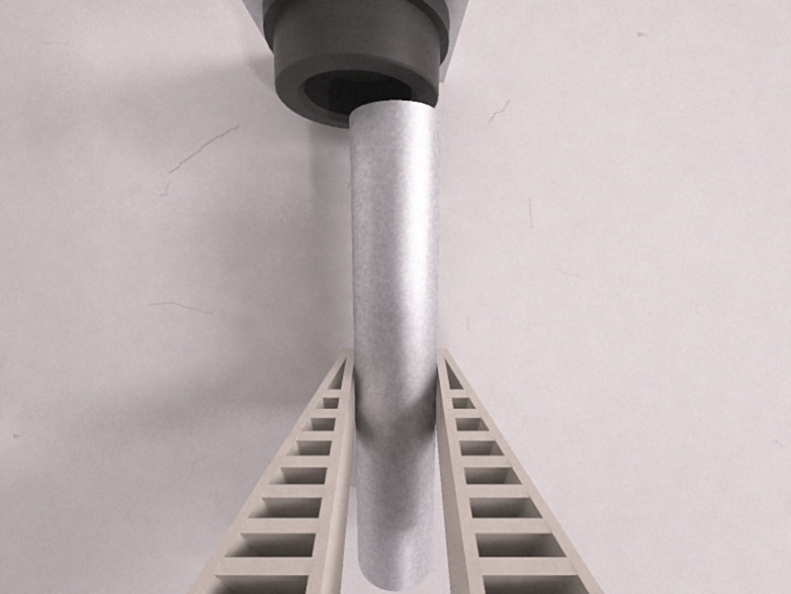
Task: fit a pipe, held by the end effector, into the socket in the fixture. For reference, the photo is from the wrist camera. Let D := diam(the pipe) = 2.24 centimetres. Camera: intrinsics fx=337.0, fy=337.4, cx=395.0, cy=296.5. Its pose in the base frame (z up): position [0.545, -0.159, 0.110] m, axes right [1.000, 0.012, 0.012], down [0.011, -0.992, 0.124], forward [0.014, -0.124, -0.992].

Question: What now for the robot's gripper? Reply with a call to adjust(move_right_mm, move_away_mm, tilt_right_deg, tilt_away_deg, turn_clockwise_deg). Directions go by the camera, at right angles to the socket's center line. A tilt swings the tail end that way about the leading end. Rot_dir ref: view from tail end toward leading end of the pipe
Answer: adjust(-8.9, -0.4, -1, -1, 0)
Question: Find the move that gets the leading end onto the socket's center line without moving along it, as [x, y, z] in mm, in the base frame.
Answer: [-8.9, 0.0, 0.8]
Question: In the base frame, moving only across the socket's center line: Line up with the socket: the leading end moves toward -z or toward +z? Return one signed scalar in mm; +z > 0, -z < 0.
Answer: 0.8
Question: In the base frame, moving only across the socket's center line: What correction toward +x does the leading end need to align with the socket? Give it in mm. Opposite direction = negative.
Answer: -8.9
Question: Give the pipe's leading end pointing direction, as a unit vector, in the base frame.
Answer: [-0.01, 1.00, 0.02]
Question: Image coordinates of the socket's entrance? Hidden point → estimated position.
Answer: [358, 101]
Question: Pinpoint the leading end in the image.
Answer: [395, 120]
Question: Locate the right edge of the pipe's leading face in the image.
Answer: [440, 121]
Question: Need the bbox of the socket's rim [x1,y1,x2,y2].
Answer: [304, 73, 411, 122]
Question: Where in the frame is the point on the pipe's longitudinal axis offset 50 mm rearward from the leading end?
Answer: [395, 320]
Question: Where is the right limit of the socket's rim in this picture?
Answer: [411, 103]
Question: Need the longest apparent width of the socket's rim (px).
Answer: 108 px
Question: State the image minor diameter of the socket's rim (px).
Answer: 48 px
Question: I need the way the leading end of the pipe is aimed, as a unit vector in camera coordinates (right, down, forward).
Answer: [0.00, -0.99, -0.15]
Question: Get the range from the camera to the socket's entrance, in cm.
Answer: 9.4 cm
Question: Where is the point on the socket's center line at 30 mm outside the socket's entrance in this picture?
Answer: [359, 228]
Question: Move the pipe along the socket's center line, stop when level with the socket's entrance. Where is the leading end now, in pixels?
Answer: [395, 104]
